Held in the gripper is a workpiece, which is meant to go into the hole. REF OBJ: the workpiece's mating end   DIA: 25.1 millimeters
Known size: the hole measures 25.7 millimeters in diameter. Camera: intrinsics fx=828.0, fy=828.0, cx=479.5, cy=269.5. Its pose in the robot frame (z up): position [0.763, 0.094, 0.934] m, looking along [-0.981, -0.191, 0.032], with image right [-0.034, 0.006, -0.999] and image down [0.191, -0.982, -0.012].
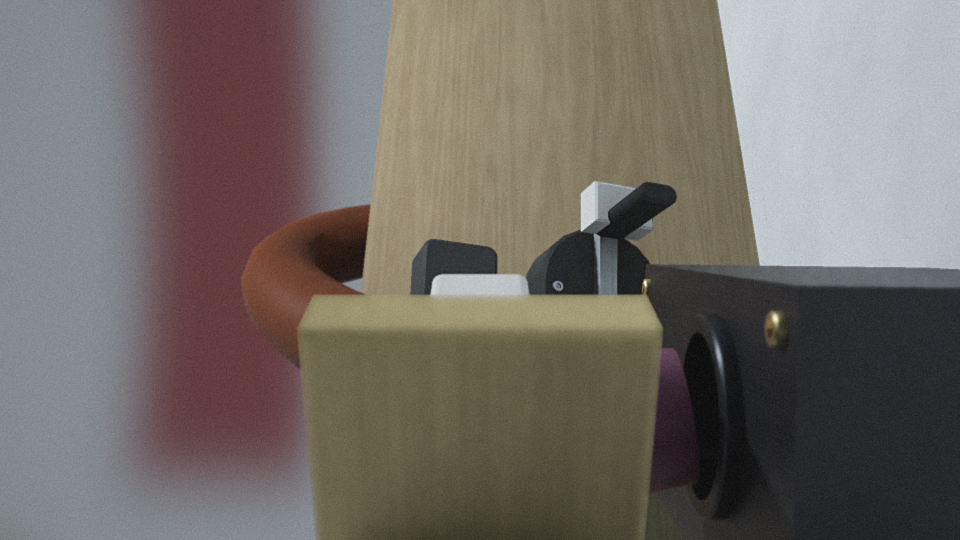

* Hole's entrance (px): (698, 414)
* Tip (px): (683, 414)
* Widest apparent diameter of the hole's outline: 168 px
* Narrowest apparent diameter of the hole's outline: 38 px
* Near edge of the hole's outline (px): (719, 415)
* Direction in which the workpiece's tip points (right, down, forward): [0.99, -0.15, -0.08]
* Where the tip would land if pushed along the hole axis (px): (695, 414)
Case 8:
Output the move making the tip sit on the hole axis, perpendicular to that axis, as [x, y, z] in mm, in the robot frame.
[1.6, 0.6, 0.0]
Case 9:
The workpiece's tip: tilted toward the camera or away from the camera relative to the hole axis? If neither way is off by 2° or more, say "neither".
Toward
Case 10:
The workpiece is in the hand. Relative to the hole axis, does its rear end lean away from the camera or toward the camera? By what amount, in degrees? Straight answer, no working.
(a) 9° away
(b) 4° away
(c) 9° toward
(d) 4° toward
b
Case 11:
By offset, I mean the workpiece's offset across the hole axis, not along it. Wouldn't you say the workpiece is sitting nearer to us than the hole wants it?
No
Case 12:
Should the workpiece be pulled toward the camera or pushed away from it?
pulled
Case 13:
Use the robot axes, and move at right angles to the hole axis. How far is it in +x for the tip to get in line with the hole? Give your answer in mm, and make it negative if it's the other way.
1.6
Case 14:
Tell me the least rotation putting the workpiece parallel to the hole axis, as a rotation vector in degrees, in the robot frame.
[-10, 1, 0]
